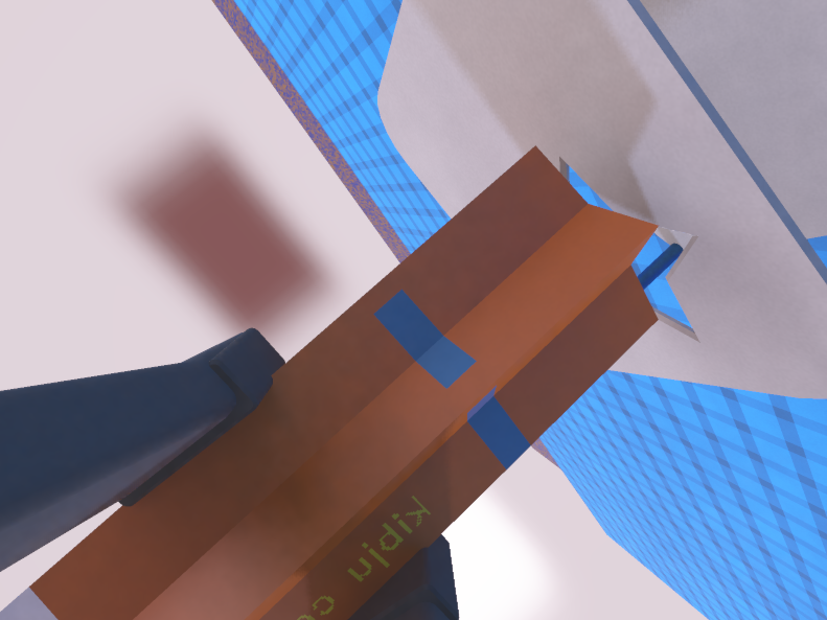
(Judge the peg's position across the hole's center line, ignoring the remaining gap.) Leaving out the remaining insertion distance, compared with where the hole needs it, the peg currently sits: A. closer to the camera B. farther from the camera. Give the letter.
A
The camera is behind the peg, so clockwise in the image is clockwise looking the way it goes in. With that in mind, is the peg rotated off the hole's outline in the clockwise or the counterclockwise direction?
It's rotated off in the clockwise direction.
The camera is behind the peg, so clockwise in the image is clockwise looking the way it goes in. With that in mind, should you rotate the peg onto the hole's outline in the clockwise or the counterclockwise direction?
Rotate it in the counterclockwise direction.
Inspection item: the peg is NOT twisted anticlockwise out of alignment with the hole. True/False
True
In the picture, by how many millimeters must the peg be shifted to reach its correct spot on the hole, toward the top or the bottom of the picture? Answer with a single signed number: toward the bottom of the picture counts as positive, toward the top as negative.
+6.6 mm
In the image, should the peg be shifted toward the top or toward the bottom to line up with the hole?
Toward the bottom
